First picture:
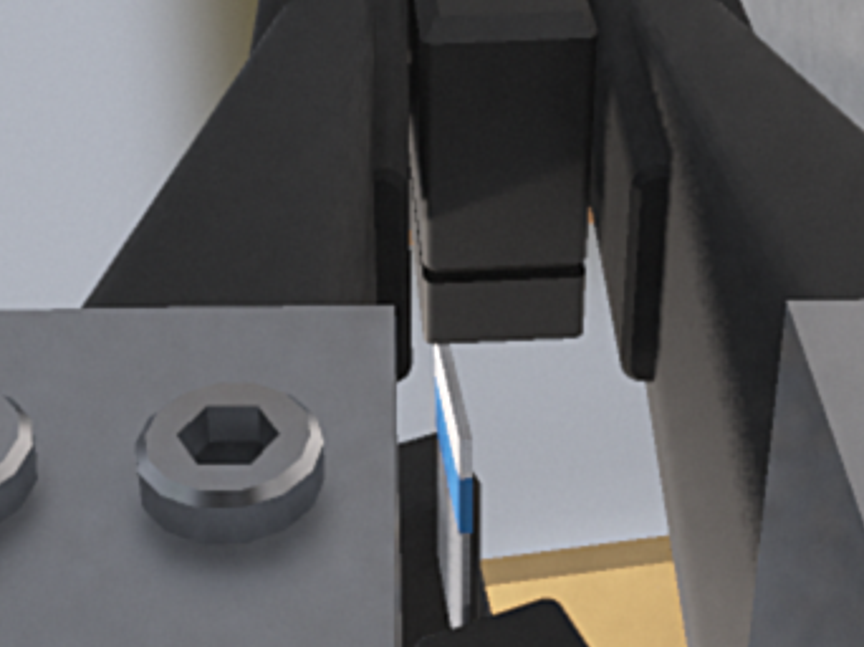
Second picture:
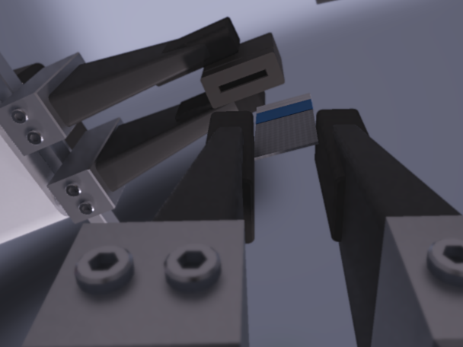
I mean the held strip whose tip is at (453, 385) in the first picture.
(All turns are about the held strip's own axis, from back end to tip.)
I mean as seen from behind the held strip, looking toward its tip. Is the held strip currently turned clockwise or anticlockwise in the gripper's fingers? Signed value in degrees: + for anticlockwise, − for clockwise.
+16

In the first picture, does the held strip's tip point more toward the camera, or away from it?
Toward
